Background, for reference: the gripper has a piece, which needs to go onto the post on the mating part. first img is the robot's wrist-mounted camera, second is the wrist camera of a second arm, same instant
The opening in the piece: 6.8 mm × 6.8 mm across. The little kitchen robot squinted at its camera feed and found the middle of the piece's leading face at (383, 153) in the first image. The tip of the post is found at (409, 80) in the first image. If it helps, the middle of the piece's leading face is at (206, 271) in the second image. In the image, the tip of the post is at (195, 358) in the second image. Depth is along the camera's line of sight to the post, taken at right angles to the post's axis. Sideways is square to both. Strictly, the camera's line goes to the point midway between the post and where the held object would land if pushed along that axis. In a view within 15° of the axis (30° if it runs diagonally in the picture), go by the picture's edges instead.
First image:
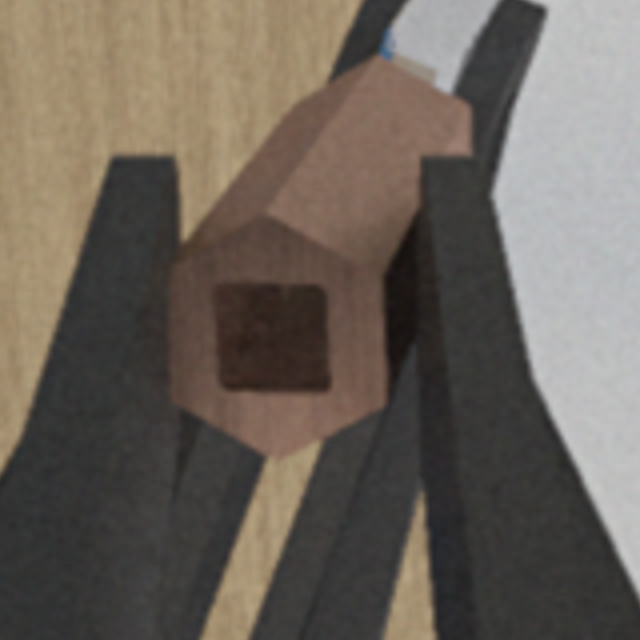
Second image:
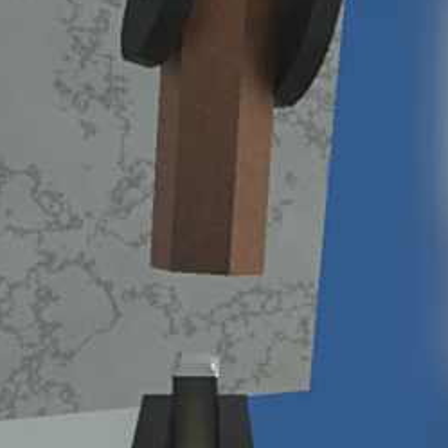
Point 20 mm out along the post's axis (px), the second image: (194, 214)
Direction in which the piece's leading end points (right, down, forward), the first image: [0.18, -0.17, 0.97]
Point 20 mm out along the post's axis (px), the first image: (327, 206)
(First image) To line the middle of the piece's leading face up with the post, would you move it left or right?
Left
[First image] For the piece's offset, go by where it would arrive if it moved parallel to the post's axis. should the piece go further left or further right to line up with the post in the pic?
further left
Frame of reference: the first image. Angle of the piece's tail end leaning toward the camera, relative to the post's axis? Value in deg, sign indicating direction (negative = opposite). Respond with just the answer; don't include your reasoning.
15
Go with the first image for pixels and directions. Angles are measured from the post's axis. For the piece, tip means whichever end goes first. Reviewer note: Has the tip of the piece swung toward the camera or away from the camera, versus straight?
The tip has swung 15° away from the camera.
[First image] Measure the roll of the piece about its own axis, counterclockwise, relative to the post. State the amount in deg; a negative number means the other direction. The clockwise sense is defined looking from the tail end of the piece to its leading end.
23
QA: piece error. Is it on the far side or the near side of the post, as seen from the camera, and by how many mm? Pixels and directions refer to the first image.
Near side, 1 mm
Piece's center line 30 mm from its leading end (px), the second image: (219, 42)
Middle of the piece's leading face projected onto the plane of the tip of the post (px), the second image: (206, 356)
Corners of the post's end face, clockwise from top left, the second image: (176, 351), (214, 351), (214, 365), (175, 365)
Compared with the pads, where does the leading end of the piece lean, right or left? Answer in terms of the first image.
Right
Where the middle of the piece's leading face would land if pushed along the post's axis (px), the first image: (429, 80)
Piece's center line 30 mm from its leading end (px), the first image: (298, 294)
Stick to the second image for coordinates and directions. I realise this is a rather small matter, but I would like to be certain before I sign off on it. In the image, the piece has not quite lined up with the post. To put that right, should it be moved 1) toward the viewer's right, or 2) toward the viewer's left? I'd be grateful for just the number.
2
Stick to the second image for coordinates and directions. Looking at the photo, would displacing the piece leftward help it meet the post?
Yes
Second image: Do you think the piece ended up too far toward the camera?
No
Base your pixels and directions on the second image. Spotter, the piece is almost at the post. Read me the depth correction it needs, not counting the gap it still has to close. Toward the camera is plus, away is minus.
+1 mm
